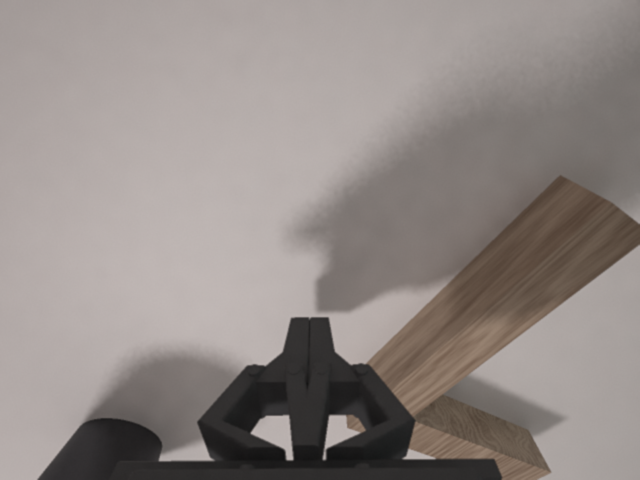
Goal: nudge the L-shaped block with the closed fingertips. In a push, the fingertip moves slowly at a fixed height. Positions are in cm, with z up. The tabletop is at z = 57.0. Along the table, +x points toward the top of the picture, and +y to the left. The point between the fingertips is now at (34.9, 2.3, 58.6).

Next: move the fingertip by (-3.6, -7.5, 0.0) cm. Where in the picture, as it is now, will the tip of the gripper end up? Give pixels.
(452, 380)

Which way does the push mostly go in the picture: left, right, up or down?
right

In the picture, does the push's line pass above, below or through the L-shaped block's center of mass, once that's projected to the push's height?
Through it

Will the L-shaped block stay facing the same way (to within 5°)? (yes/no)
yes

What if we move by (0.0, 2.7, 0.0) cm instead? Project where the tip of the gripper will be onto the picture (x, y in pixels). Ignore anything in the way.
(254, 334)
